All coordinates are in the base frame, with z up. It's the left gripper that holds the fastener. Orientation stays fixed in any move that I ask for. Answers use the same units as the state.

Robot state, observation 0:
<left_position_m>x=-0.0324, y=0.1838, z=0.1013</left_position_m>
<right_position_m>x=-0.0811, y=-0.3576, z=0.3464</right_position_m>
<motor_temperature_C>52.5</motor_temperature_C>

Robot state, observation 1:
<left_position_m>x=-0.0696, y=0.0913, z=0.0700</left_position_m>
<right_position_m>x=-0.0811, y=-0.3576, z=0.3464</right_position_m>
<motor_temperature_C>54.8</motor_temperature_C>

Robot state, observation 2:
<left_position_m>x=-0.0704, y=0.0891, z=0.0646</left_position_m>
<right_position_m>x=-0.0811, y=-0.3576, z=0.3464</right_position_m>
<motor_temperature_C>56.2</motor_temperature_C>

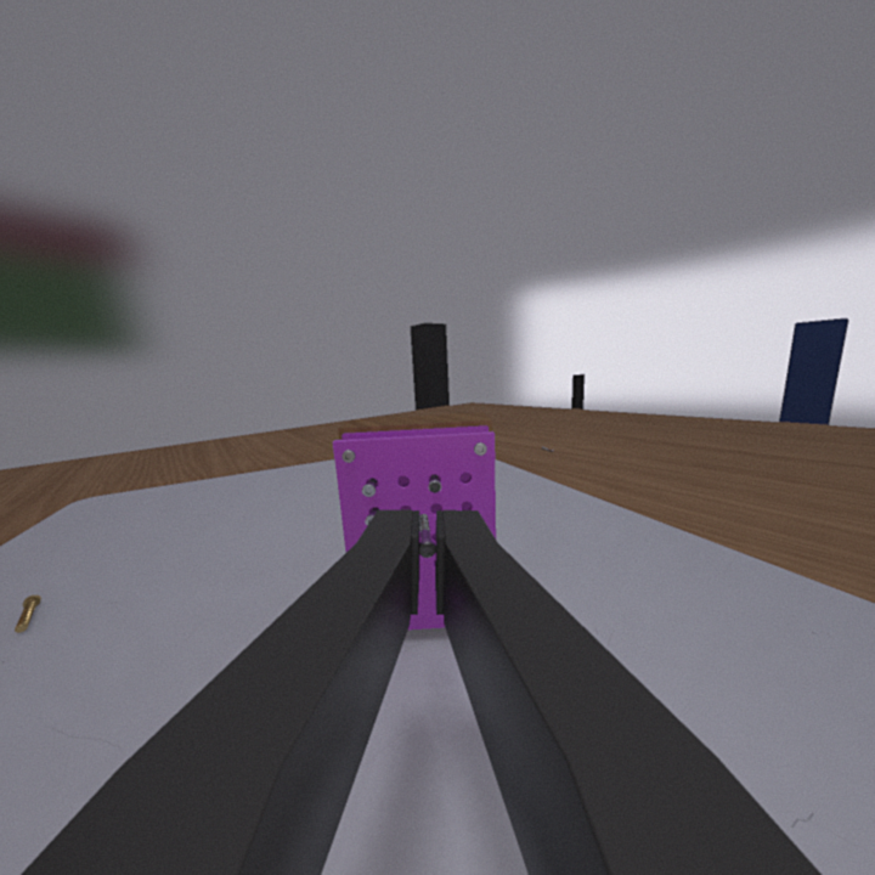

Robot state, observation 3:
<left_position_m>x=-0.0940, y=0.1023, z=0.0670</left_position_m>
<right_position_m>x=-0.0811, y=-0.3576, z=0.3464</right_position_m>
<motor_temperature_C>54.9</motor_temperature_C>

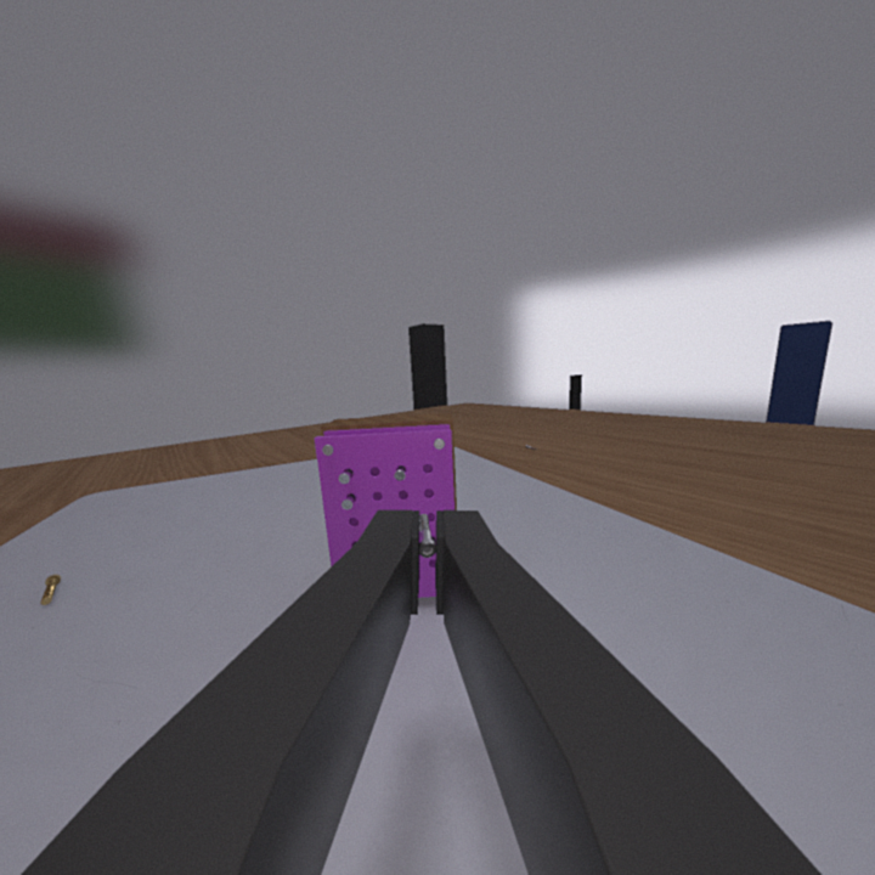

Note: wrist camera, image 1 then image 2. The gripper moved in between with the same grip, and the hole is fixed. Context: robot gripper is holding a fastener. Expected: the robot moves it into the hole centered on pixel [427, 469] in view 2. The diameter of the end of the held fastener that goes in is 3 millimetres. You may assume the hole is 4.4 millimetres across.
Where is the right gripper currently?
x=-0.0811, y=-0.3576, z=0.3464

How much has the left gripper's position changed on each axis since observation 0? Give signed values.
x=-0.0616, y=-0.0815, z=-0.0343
